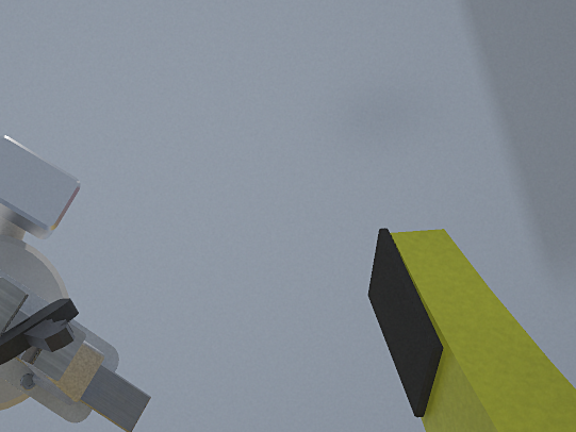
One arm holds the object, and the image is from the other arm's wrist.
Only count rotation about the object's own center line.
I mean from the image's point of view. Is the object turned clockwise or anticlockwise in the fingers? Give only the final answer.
Clockwise
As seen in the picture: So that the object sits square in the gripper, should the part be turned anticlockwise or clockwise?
Anticlockwise
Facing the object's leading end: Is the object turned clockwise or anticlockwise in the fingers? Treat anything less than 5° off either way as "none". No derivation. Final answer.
Clockwise
